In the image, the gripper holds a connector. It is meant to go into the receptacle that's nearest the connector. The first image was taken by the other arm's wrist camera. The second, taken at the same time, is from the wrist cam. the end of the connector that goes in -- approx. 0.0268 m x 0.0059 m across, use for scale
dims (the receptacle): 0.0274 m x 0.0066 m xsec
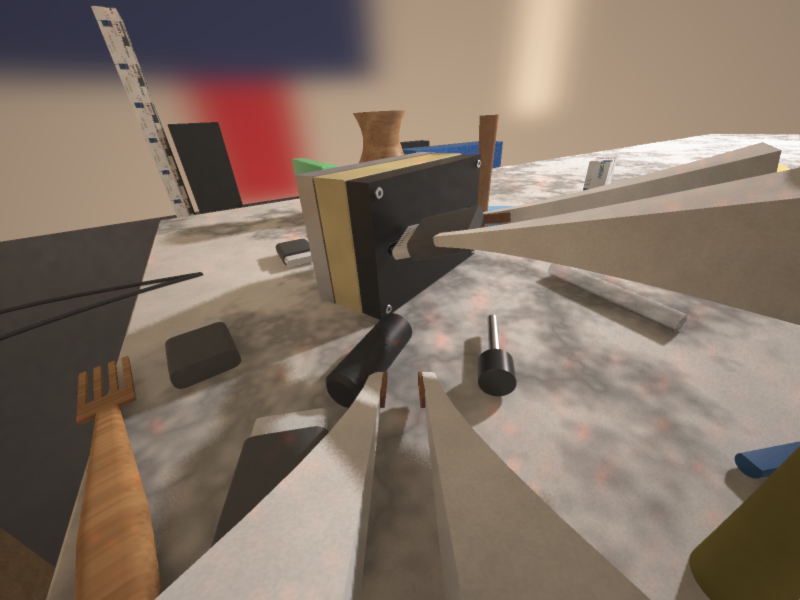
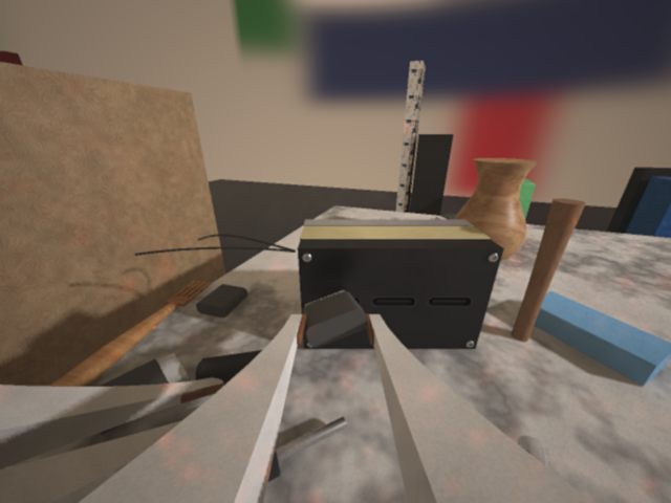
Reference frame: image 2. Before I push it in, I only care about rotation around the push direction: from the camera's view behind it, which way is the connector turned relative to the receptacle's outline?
Counterclockwise
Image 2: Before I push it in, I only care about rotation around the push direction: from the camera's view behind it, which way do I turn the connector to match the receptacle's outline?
Clockwise
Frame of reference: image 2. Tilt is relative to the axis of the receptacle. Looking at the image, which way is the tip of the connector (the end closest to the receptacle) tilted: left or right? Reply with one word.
left
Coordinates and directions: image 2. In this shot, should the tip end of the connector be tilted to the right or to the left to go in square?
It should be tilted to the right.
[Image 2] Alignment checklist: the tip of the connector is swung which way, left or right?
left
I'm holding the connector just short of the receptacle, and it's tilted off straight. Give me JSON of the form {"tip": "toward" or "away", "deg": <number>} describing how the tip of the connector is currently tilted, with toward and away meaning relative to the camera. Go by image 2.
{"tip": "away", "deg": 18}
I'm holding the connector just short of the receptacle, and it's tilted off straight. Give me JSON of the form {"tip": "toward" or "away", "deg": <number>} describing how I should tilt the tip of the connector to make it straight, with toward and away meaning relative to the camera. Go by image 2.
{"tip": "toward", "deg": 18}
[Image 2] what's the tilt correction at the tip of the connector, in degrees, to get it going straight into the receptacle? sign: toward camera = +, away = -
+18°
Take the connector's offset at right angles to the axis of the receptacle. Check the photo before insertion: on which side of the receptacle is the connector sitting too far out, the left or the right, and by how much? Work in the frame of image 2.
The left, 8 mm
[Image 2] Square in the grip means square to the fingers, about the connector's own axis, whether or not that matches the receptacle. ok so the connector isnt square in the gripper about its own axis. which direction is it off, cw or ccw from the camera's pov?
ccw
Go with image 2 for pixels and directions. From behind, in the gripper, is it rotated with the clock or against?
against
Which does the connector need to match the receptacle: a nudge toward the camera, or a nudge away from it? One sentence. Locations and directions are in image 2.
It needs a nudge away from the camera.
